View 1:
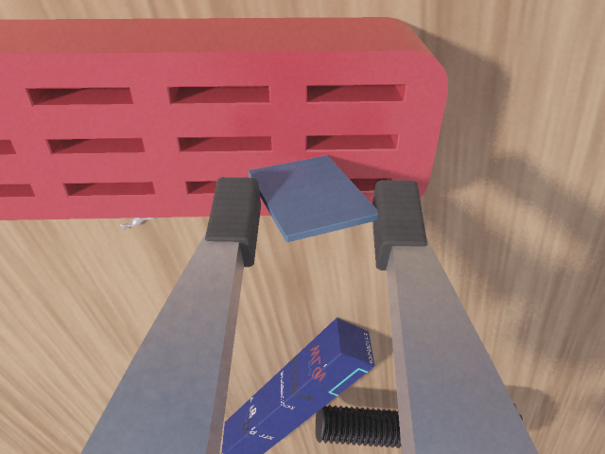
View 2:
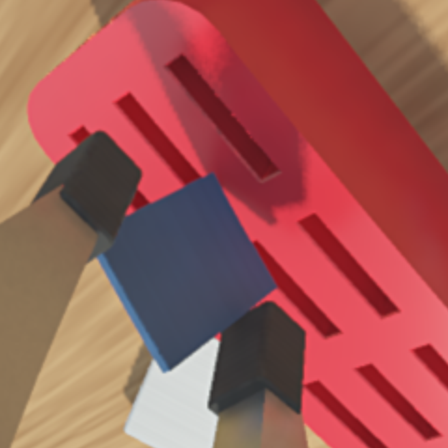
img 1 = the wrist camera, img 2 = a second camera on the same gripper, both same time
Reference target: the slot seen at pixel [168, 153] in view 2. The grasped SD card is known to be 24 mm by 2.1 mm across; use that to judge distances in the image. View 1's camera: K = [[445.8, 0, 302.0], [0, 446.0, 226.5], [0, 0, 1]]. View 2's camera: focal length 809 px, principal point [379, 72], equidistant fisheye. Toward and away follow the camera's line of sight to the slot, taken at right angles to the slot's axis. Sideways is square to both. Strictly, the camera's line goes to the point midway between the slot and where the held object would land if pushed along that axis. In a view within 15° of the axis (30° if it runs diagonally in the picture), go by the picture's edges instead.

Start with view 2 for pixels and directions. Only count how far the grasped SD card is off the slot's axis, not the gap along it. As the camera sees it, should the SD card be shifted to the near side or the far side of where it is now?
the near side
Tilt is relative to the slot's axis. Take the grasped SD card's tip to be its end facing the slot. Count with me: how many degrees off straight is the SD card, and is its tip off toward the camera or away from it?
6 degrees, away from the camera.
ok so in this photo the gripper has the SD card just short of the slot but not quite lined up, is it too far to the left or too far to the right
too far to the right
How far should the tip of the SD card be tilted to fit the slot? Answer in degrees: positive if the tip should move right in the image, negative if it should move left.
-18°
